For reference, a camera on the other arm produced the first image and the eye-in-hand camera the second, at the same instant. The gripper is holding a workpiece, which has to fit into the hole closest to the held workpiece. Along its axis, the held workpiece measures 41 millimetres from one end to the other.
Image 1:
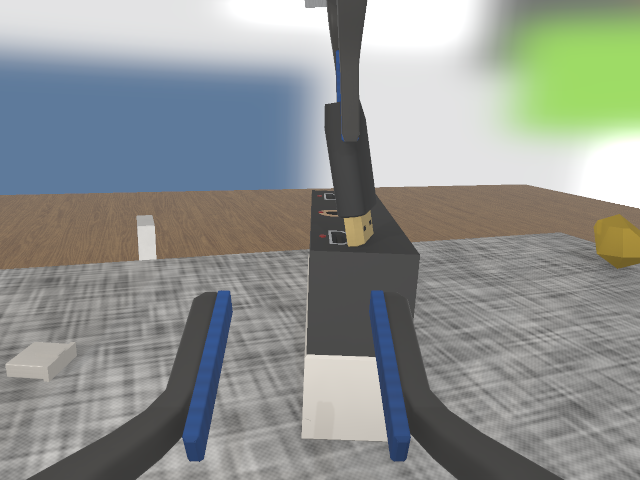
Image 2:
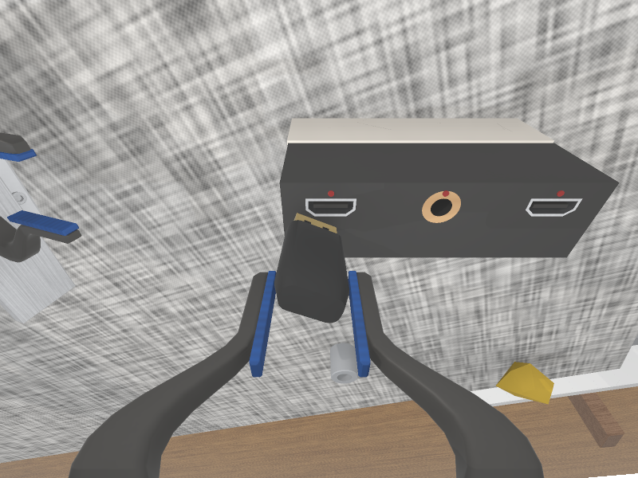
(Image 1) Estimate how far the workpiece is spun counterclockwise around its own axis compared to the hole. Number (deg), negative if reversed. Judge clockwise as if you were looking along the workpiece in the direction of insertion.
-22

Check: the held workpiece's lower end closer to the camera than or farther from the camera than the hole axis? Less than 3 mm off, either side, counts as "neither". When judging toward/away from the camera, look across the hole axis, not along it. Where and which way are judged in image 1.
Closer

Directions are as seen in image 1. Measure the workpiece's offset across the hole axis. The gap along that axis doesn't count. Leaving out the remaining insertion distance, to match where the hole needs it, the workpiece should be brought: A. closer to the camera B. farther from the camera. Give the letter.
B

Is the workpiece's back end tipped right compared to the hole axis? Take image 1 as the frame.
No

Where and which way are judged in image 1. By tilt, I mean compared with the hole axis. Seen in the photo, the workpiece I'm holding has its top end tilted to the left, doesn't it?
Yes
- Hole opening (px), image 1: (339, 237)
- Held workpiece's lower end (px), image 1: (362, 239)
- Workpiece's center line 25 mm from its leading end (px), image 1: (350, 156)
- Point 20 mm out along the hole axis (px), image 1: (343, 173)
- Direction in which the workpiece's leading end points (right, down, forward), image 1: [0.16, 0.95, 0.26]
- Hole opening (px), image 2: (330, 207)
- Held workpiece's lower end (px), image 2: (314, 225)
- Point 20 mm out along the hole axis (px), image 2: (332, 247)
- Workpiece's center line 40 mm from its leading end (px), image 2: (311, 303)
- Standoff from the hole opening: 1.0 mm
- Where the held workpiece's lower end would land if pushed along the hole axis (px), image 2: (314, 223)
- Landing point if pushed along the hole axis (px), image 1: (361, 242)

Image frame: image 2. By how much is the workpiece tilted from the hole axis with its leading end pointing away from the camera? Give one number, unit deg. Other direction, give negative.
12

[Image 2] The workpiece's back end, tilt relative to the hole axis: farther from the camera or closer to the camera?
Closer
